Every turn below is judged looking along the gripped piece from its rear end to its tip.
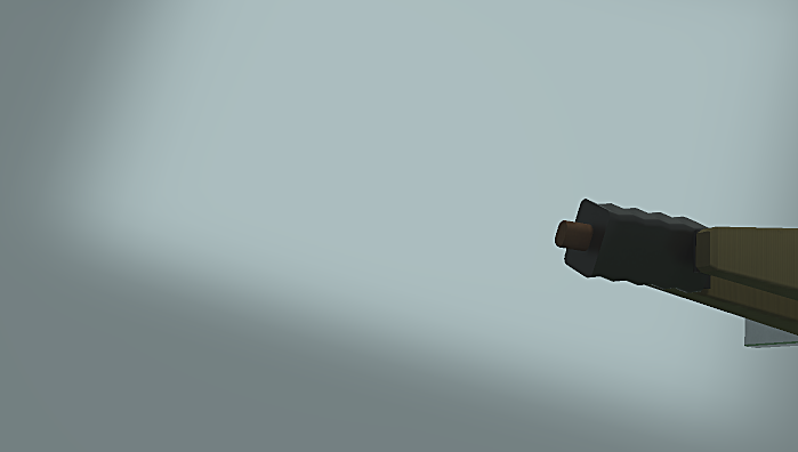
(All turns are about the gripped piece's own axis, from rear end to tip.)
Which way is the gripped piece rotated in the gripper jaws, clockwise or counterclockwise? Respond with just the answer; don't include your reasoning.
counterclockwise

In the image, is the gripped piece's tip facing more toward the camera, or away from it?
toward

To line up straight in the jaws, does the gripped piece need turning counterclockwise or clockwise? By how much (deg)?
25.6° clockwise
